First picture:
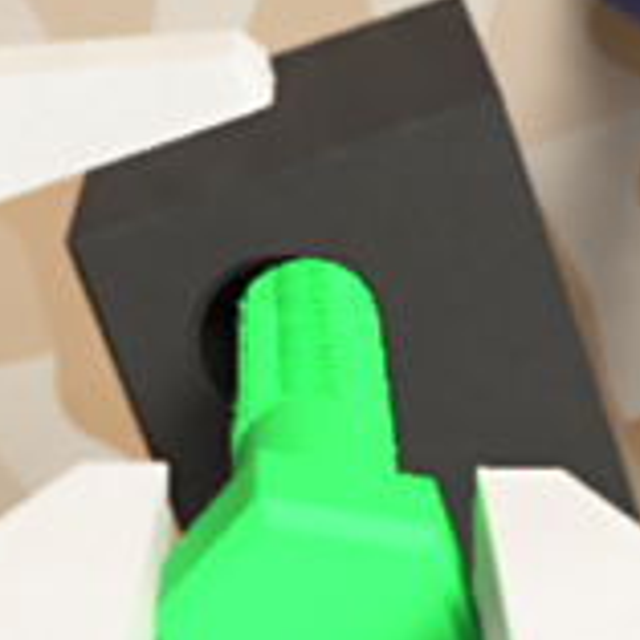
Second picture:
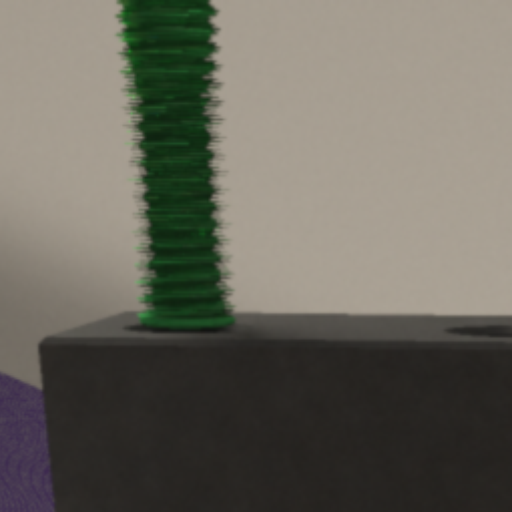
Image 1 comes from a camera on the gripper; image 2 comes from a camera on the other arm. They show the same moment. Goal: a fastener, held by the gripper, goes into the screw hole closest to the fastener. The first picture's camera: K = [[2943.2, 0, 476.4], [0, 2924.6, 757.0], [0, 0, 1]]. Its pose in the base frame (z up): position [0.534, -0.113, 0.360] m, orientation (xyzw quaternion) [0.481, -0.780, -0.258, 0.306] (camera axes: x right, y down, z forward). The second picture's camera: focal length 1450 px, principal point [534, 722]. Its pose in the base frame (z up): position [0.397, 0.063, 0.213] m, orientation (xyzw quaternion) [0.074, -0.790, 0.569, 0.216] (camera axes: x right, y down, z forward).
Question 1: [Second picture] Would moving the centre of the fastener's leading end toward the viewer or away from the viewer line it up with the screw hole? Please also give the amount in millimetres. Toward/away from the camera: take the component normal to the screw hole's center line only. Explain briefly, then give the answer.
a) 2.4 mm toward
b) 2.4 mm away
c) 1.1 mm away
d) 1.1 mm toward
The second picture: tip at [188, 324], screw hole at [189, 327]
The first picture: tip at [307, 326], screw hole at [279, 344]
Let g be the gap along the axis, d the offset away from the second picture's camera, and s the offset to the right in the second picture
s ≈ -0.1 mm
In the second picture it looks 0.4 mm out along the axis: 1.0 g + 0.09 d = 0.4
In the first picture it looks 2.0 mm across the axis (right is positive): 0.85 d + 0.52 s = 2.0
Solving: g = 0.2 mm, d = 2.4 mm
Final answer: a
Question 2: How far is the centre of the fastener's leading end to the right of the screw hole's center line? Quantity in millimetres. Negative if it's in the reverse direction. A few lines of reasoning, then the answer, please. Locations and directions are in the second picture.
Tip at [188, 324], screw hole at [189, 327]
Gap along the axis ≈ 0.1 mm
Pushed straight in, it lands at [188, 325]
Its miss has a component of 0.8 px to the left
Scale that way ≈ 10.16 px/mm
Offset = 0.8 / 10.16 = 0.1 mm
Final answer: -0.1
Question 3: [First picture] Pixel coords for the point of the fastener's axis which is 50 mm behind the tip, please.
[316, 554]
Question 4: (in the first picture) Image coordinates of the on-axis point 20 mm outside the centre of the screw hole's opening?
[279, 423]
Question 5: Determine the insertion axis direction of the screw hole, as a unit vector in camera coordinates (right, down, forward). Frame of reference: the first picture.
[-0.06, -0.39, 0.92]
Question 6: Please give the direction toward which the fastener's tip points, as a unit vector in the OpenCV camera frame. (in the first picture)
[-0.06, -0.39, 0.92]
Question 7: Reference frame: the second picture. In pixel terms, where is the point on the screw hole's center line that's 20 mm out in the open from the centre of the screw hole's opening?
[174, 111]
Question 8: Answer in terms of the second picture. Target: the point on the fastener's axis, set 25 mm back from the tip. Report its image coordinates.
[170, 54]
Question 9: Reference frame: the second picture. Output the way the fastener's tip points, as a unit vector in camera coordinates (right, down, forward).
[-0.01, 0.94, 0.34]
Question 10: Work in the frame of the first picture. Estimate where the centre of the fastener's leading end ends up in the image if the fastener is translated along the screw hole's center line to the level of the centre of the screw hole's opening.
[307, 326]
